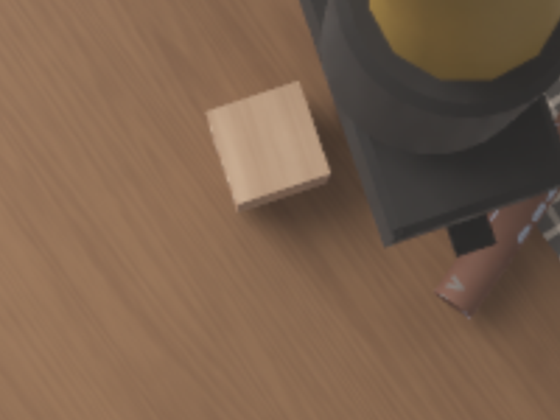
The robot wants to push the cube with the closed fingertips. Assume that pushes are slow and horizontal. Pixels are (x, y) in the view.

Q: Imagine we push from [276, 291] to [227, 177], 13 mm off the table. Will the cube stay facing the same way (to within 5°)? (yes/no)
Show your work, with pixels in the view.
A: In the view, it goes mostly up.
The center of mass is at [267, 148].
The push's line passes left of the center of mass.
Pushing up, left of the center of mass, turns it clockwise.
Answer: no
